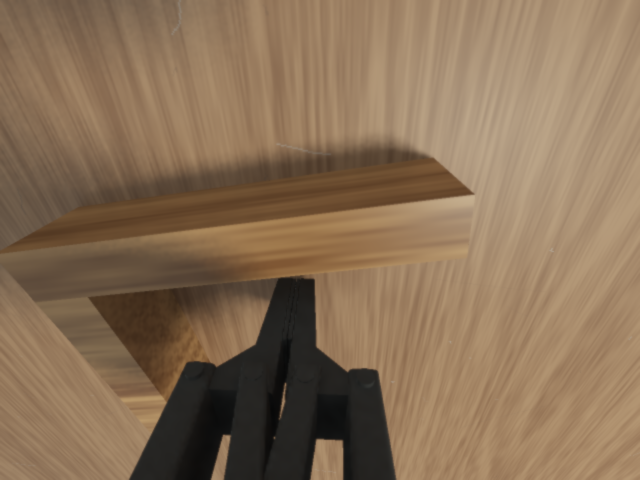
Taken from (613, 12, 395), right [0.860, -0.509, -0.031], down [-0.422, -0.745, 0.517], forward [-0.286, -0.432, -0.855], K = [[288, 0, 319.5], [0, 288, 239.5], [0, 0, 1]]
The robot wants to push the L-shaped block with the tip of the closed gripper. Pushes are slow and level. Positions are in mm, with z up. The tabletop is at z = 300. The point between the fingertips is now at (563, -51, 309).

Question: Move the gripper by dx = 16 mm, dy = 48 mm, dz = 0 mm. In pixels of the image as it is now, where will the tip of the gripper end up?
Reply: (255, 182)

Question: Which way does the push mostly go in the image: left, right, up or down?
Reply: up

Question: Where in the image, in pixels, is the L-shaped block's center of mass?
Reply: (197, 285)

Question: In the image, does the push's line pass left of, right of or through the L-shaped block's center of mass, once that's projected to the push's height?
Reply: Right of it

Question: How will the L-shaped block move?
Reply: It slides, and turns counterclockwise by about 20° (seen from above).

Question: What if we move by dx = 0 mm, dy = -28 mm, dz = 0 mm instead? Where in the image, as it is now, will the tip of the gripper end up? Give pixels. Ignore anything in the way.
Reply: (331, 341)
